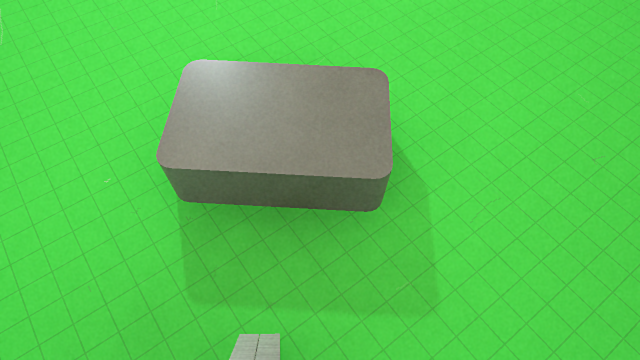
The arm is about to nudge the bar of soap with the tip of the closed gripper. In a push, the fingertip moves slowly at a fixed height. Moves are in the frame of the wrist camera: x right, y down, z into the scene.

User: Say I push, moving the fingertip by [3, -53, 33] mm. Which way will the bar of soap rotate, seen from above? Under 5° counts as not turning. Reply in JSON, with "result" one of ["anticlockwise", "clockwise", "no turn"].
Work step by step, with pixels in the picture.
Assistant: The push goes from [260, 352] to [282, 175].
In the picture, it goes mostly up.
The center of mass is at [282, 133]. Projected to the push's height, it's at [283, 144].
The push's line passes through the center of mass.
Pushing up, through the center of mass, slides it with almost no turn.
Answer: {"result": "no turn"}

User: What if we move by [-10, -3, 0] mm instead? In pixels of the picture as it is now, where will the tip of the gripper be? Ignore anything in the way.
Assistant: [226, 342]
